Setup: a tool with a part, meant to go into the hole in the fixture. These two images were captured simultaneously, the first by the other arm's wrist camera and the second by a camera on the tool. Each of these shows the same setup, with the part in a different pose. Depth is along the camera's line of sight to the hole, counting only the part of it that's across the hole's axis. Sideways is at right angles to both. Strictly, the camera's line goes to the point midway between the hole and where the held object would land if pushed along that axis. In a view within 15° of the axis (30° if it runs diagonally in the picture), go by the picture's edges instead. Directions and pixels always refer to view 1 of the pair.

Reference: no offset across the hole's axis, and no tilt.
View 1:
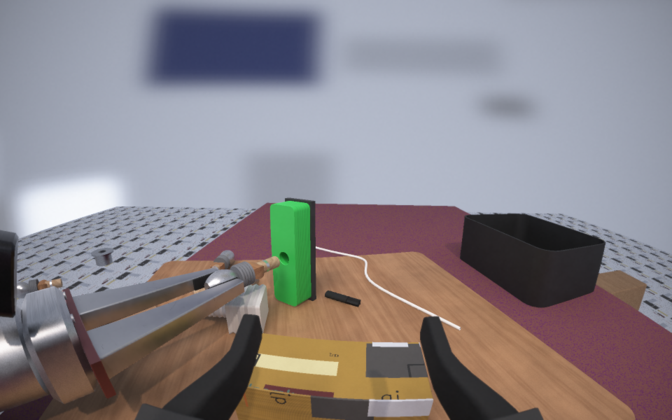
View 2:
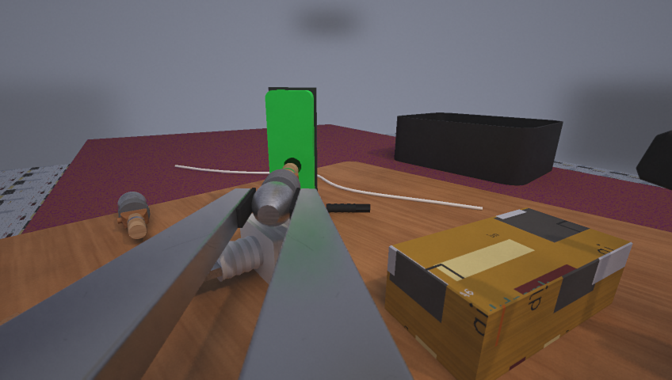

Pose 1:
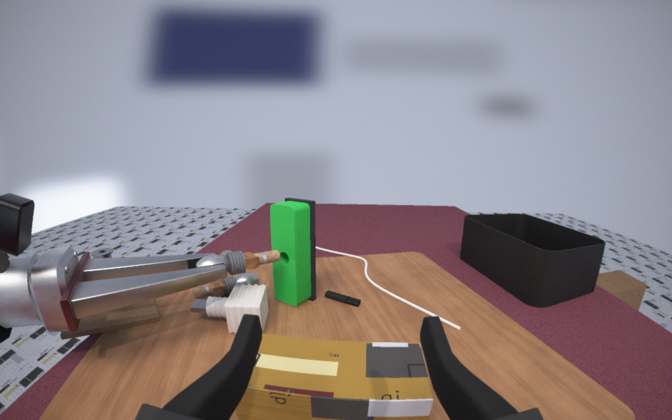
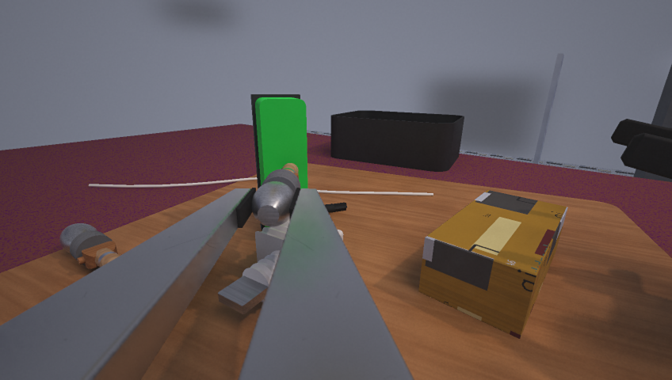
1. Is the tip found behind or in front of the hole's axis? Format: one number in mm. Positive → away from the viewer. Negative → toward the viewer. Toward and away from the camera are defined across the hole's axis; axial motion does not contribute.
-2.5

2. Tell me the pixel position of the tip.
(277, 255)

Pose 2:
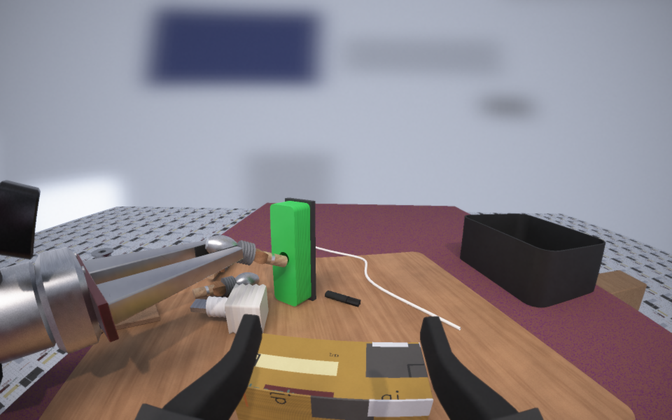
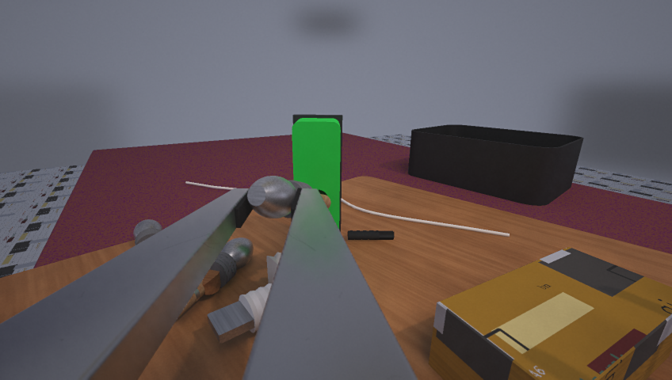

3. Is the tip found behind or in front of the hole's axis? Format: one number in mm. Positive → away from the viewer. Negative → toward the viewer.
-2.1

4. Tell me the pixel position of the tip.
(284, 261)

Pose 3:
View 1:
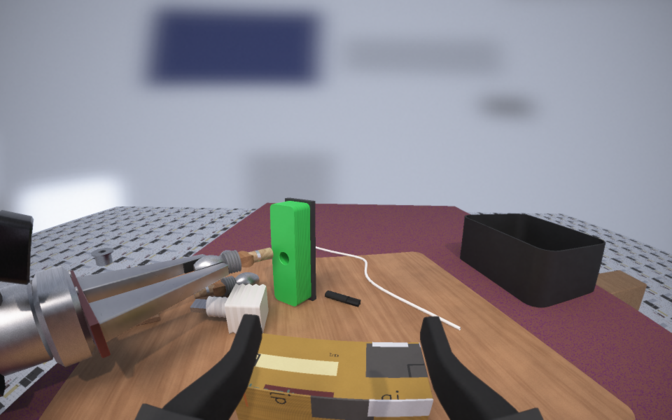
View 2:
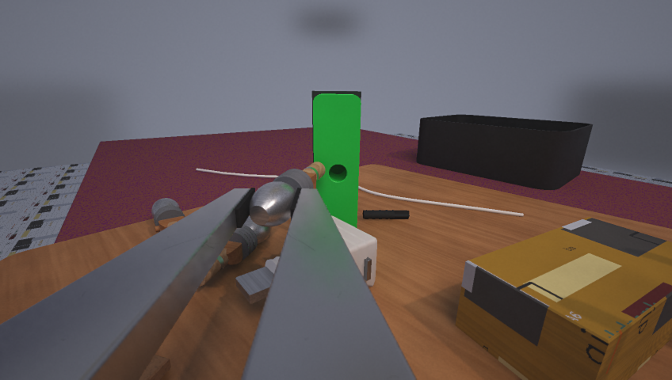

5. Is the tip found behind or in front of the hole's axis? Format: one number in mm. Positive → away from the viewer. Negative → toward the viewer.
9.7

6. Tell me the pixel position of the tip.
(270, 252)
